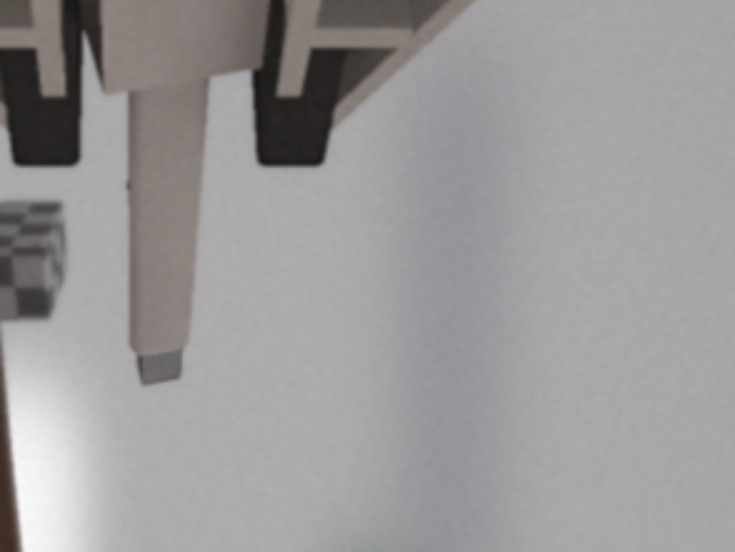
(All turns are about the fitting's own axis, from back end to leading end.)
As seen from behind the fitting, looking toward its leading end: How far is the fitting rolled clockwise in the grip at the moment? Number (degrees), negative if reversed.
-13
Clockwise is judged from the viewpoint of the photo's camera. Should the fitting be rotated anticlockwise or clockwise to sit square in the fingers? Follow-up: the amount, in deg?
Clockwise, 13°
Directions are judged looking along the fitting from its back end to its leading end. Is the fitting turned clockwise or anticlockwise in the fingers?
Anticlockwise
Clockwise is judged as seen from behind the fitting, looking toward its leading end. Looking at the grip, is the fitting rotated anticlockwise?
Yes
